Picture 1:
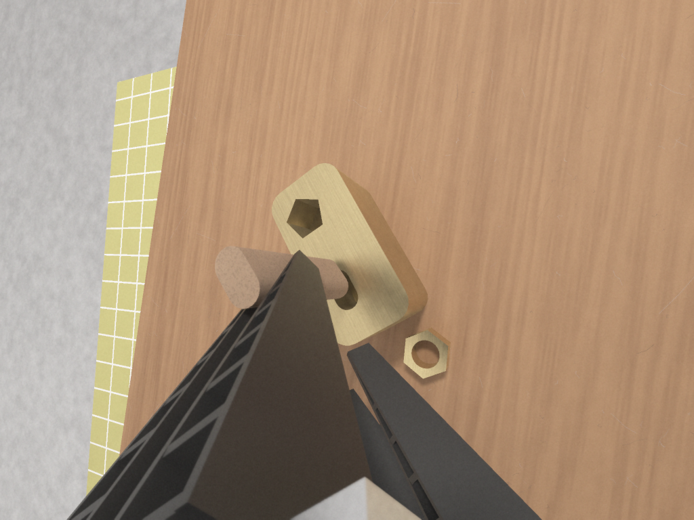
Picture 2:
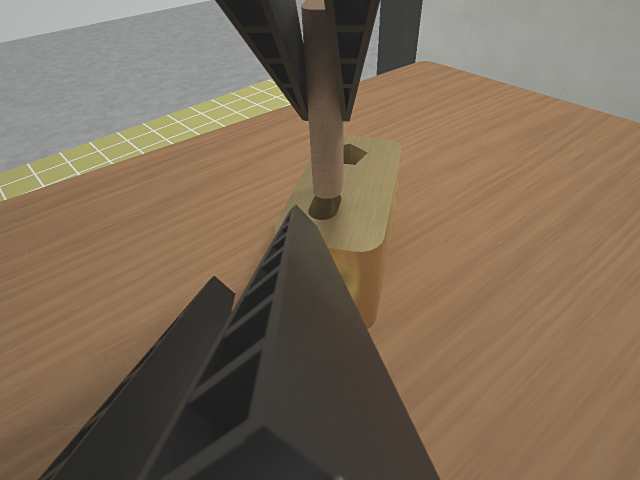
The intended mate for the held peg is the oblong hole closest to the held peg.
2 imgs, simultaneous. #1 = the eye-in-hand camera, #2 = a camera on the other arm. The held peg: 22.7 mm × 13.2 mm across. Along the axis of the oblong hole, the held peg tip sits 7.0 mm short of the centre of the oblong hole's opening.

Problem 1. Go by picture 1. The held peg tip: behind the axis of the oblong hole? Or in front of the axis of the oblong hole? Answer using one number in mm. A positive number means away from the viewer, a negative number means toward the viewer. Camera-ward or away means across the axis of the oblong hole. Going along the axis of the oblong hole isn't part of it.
2.9
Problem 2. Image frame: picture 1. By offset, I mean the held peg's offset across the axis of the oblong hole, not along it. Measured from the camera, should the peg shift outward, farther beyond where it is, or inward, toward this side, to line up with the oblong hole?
Inward
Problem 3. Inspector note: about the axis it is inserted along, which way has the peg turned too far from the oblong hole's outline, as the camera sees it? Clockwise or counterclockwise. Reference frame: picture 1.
counterclockwise
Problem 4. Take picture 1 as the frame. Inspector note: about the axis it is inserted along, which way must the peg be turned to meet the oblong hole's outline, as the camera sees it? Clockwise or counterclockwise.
clockwise
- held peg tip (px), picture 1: (331, 278)
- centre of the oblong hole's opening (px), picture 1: (342, 289)
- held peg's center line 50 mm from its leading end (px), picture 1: (277, 277)
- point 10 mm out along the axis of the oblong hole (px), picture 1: (334, 290)
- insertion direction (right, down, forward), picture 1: [0.39, 0.06, 0.92]
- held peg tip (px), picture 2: (328, 184)
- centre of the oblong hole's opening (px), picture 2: (325, 204)
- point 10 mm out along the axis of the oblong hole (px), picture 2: (324, 187)
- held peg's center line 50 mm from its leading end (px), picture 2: (325, 75)
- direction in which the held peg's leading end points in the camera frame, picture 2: [0.04, 0.74, 0.67]
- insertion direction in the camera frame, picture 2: [0.04, 0.74, 0.67]
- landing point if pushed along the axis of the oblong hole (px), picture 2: (329, 196)
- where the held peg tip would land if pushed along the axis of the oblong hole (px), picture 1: (337, 278)
